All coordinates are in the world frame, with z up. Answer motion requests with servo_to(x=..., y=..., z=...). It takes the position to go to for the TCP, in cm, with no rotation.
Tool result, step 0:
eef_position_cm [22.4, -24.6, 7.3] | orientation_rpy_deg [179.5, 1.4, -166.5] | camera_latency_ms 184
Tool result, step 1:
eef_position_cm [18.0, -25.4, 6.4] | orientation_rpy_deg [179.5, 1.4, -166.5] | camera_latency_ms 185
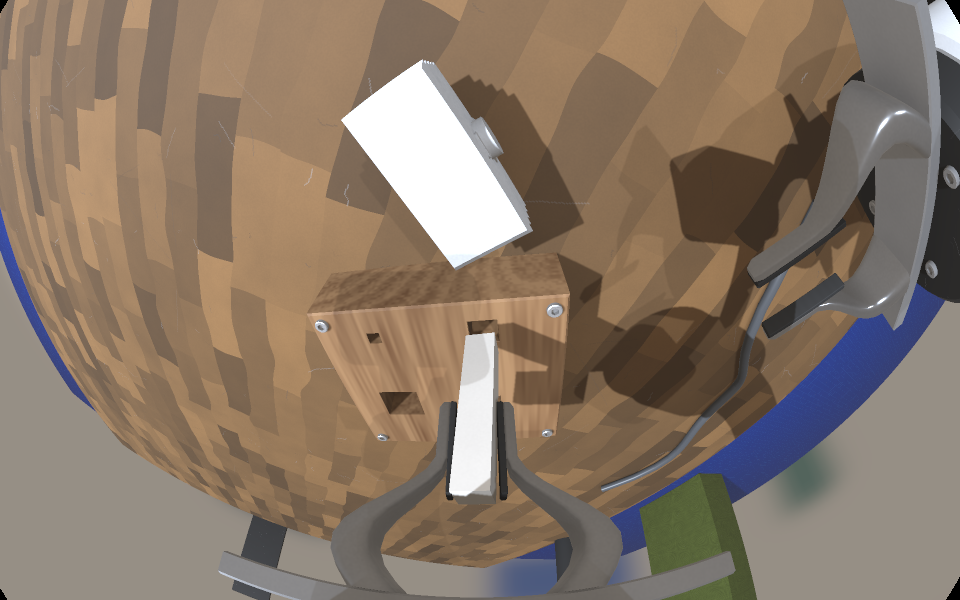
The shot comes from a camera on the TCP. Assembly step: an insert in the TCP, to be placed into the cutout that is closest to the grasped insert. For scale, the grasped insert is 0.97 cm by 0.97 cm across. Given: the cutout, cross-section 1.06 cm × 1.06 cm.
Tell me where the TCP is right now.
[18.0, -25.4, 6.4]

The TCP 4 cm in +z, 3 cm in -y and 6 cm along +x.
servo_to(x=24.0, y=-28.4, z=10.4)

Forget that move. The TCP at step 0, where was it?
[22.4, -24.6, 7.3]

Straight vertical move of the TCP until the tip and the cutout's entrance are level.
servo_to(x=18.0, y=-25.4, z=5.5)
